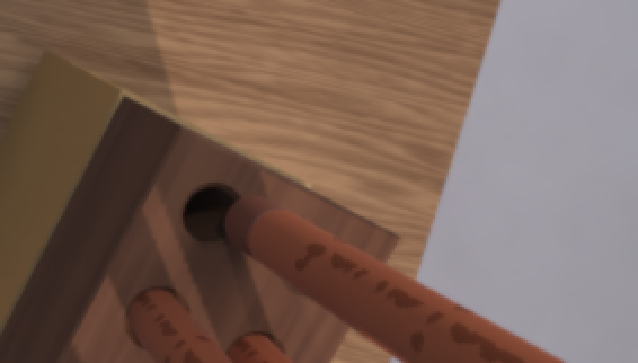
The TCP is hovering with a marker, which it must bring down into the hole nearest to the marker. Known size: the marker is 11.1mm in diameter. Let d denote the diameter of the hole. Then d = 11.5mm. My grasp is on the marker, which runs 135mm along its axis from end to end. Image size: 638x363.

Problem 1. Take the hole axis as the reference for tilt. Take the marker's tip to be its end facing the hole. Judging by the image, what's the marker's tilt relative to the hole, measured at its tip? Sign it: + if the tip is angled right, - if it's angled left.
-2°
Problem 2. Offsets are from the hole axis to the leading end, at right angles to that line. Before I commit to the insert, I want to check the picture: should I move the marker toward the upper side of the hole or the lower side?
Move it toward the upper side in the picture.
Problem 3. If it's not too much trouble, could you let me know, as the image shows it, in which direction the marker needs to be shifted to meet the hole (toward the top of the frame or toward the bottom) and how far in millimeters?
Toward the top of the frame, 0.9 mm
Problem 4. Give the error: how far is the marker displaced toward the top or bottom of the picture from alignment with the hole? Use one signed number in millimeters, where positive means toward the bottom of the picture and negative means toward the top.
+0.9 mm
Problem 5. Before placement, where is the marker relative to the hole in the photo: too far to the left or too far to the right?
It's too far to the right.
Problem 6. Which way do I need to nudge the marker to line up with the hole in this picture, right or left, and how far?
Left, 7.2 mm
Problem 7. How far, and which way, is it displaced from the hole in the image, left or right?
7.2 mm right
